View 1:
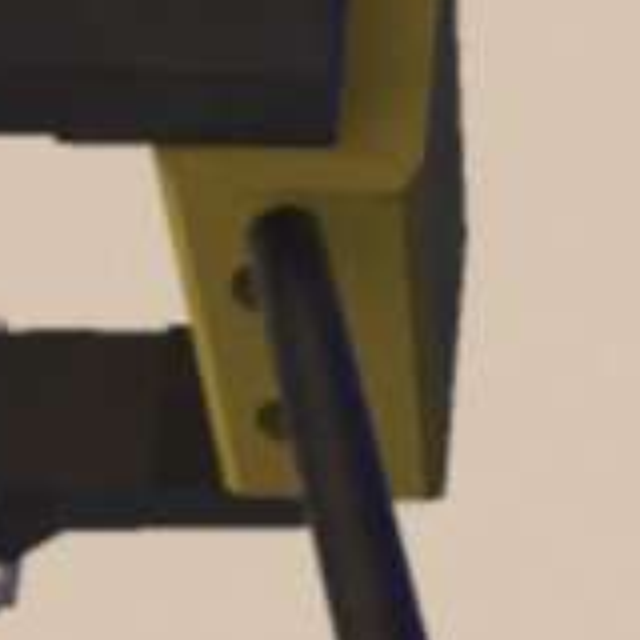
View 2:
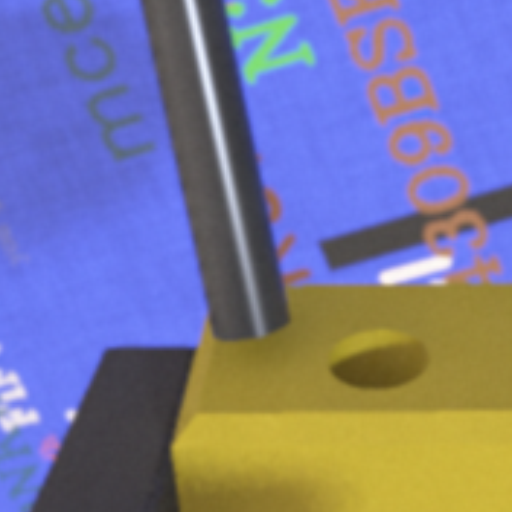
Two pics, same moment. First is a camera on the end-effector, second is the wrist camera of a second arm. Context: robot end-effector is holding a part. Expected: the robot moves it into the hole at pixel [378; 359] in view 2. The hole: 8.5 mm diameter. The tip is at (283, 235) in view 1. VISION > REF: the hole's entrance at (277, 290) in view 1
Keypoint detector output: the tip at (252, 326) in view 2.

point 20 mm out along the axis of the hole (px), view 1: (252, 482)
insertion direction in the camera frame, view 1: [0.06, -0.89, 0.44]
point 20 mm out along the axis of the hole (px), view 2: (367, 150)
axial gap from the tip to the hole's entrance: 0.002 m
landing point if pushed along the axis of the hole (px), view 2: (254, 347)
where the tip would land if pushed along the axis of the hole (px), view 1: (286, 215)
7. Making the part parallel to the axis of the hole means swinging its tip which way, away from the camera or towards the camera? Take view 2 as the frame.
away
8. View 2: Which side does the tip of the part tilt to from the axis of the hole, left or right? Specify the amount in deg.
right, 7 deg
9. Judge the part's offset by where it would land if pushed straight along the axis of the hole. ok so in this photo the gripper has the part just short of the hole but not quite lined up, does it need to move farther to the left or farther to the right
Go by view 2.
farther to the right
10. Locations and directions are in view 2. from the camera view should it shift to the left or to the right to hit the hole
to the right
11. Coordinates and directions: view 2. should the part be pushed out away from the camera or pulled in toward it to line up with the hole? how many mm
pulled in toward the camera, 3 mm
